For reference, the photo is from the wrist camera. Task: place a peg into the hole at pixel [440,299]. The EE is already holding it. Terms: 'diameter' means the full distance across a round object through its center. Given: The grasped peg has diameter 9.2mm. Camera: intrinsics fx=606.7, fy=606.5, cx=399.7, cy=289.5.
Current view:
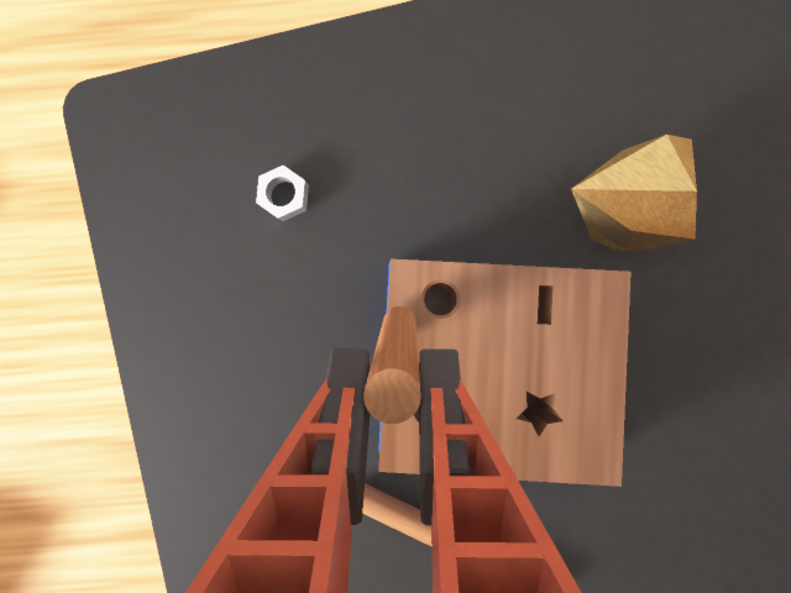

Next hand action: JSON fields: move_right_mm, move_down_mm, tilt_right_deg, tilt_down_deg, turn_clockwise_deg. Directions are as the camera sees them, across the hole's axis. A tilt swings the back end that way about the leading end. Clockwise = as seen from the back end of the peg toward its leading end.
{"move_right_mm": 11.7, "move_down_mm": -6.5, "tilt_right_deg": 0, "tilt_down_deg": -8, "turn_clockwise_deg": 0}
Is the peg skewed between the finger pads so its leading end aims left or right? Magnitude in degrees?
0°
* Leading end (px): [399, 322]
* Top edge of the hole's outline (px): [440, 282]
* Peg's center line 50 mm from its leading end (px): [395, 362]
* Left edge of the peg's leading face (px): [383, 322]
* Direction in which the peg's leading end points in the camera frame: [0.02, -0.11, 0.99]
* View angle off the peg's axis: 9°
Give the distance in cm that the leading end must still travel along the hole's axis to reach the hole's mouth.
Hard to tell when looking along the axis: roughly 0.00 to 1.50 cm. A side view would help.
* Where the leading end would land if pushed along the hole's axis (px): [400, 322]
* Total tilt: 8°
